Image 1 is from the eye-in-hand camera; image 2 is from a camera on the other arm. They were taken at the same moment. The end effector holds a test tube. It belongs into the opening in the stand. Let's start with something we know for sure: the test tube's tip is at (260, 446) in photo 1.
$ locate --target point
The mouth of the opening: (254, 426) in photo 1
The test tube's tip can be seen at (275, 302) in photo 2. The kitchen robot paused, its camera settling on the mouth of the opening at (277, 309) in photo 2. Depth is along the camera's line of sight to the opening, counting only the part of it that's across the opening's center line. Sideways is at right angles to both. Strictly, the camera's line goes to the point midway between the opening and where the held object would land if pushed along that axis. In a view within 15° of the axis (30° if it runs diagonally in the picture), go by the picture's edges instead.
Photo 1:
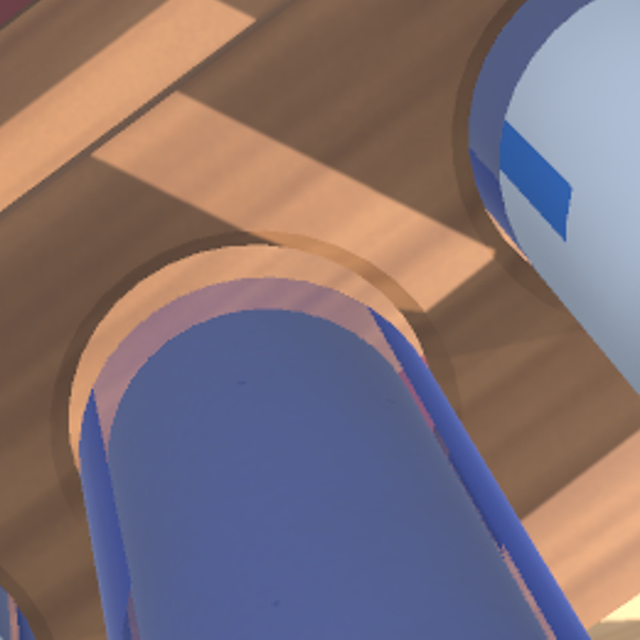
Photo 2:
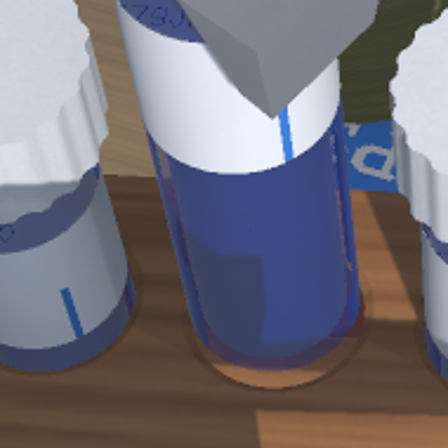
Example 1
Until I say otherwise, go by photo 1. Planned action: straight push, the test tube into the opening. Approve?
Yes. It's lined up and straight, so guide it straight in.
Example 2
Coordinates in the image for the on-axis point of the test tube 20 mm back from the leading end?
(321, 609)
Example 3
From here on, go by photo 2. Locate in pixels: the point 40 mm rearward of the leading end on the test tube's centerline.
(247, 140)
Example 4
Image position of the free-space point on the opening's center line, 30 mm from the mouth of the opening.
(258, 193)
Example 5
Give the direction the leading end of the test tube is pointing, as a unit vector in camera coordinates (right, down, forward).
[0.04, 0.47, 0.88]
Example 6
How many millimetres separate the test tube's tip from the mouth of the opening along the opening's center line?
2.4 mm
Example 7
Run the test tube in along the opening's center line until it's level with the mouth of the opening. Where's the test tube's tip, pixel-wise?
(276, 310)
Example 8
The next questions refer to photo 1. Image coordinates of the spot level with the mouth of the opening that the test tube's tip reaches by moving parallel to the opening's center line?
(254, 429)
